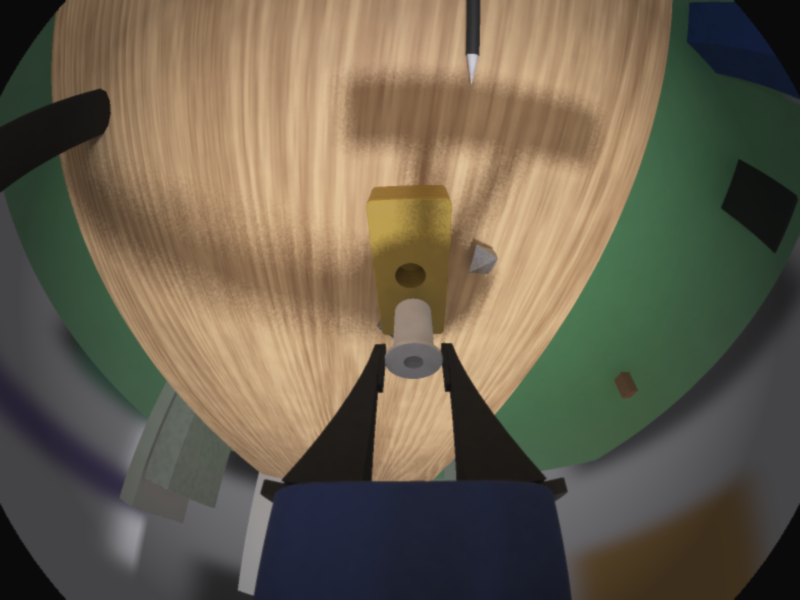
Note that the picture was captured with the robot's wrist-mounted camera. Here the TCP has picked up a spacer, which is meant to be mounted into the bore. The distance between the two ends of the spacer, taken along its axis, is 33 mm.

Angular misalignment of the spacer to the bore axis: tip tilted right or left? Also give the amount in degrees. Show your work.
Tip at (412, 312)
30 mm back along its center line: (413, 356)
If it were straight, that would be at (413, 358)
The difference has a component of 0.2 px right
At about 2.21 px/mm, that's 0.2 / 2.21 = 0.1 mm
Its back end leans asin(0.1 / 30) = 0° that way
Final answer: 0 degrees
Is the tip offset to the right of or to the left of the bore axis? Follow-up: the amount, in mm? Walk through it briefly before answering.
Tip at (412, 312), bore at (410, 276)
Gap along the axis ≈ 34.0 mm
Pushed straight in, it lands at (412, 275)
Its miss has a component of 1.8 px right
Scale that way ≈ 1.6 px/mm
Offset = 1.8 / 1.6 = 1.1 mm
Final answer: Right, 1.1 mm
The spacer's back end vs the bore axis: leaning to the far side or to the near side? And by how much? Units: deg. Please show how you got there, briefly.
Tip at (412, 312)
30 mm back along its center line: (413, 356)
If it were straight, that would be at (413, 358)
The difference has a component of 1.3 px to the near side
At about 1.33 px/mm, that's 1.3 / 1.33 = 1.0 mm
Its back end leans asin(1.0 / 30) = 2° that way, so its tip points to the far side
Final answer: Near side, 2 degrees
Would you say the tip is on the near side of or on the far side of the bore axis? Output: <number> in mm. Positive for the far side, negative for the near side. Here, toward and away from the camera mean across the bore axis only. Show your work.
Tip at (412, 312), bore at (410, 276)
Gap along the axis ≈ 34.0 mm
Pushed straight in, it lands at (412, 275)
Its miss has a component of 0.8 px to the near side
Scale that way ≈ 1.3 px/mm
Offset = 0.8 / 1.3 = 0.6 mm
Final answer: -0.6
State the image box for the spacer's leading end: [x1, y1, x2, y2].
[394, 298, 430, 325]
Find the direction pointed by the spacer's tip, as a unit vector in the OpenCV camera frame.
[0.02, -0.63, 0.78]
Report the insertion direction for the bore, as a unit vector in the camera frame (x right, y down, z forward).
[0.02, -0.65, 0.76]
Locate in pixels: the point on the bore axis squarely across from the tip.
(410, 313)
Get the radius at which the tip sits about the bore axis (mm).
1.3 mm
